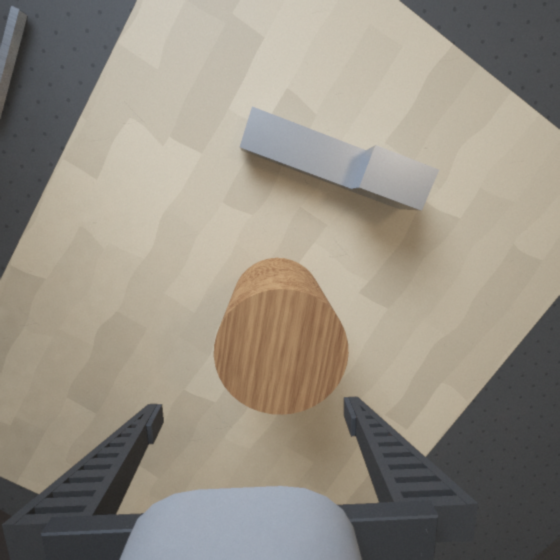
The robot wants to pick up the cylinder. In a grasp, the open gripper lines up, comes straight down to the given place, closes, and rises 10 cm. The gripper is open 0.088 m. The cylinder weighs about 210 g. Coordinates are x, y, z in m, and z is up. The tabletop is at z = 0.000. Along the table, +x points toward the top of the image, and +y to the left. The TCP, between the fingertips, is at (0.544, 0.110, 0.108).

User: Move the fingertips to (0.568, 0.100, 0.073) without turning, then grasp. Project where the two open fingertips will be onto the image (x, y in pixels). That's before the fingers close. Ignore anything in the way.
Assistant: (196, 339) and (349, 334)

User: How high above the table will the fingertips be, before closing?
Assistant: 0.073 m

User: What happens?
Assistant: It's held firmly, and lifts cleanly.

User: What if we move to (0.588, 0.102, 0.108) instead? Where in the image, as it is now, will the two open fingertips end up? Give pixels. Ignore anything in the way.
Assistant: (175, 327) and (365, 321)

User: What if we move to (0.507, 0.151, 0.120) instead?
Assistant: (75, 499) and (261, 491)

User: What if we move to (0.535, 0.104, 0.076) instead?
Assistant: (192, 395) and (342, 389)

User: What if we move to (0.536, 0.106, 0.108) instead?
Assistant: (173, 427) and (350, 420)

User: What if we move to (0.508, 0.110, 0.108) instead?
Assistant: (168, 476) and (340, 469)

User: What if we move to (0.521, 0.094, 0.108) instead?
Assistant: (199, 453) and (373, 446)

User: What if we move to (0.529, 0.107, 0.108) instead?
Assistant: (171, 439) and (347, 432)

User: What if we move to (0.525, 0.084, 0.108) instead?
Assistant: (218, 445) and (392, 438)
